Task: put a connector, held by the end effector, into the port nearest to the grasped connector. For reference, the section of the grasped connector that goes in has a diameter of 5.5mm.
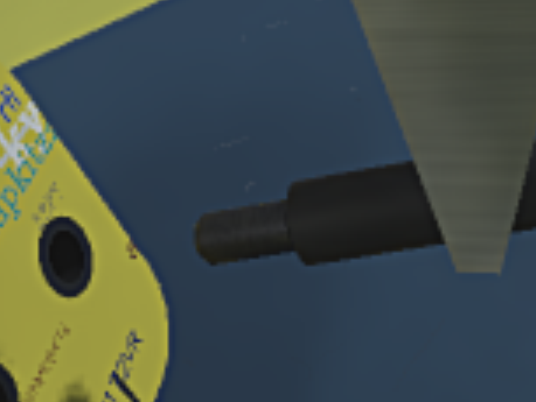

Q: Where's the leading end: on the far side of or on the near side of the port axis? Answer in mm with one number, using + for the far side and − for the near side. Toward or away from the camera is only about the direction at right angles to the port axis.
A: 0.5
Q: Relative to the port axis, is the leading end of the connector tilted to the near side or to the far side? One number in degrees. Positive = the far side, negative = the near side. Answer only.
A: -4
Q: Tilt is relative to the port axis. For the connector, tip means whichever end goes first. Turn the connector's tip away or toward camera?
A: away
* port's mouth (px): x=66, y=256
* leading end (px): x=202, y=240
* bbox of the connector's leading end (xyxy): [193, 222, 210, 258]
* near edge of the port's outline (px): x=48, y=259
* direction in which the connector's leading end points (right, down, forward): [-0.98, 0.17, 0.13]
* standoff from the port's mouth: 15.5 mm
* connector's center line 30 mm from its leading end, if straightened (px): x=480, y=192
